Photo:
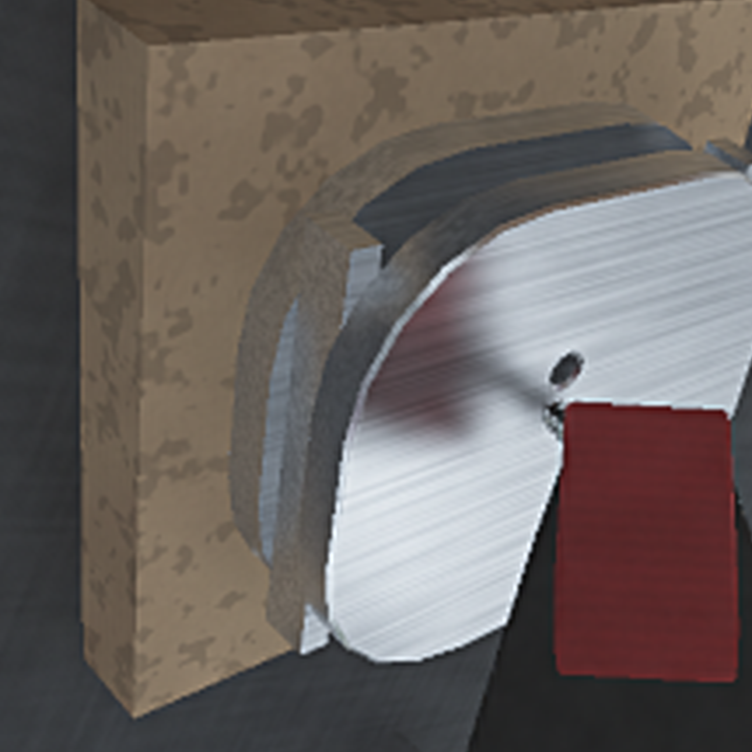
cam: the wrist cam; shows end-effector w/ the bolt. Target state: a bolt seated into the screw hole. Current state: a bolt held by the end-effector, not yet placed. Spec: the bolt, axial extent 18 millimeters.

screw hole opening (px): (566, 371)
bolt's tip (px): (553, 413)
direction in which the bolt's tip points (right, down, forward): [-0.57, -0.61, 0.56]
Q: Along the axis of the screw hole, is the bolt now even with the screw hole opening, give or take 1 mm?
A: yes
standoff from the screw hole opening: 0.4 mm
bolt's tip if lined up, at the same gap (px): (569, 373)
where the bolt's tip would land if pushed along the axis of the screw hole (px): (551, 410)
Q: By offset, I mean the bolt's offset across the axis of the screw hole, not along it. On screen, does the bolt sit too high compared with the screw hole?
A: No
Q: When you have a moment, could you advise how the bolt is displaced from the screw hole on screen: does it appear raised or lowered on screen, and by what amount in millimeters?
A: Lowered, 3.8 mm
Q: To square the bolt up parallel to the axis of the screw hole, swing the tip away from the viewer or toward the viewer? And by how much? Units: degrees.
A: Unclear from this view: probably between 29.0° toward and 1.0° away. A closer look or another angle would help.
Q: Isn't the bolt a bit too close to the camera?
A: No
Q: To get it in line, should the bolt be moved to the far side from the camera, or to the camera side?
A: To the camera side, 2.0 mm.
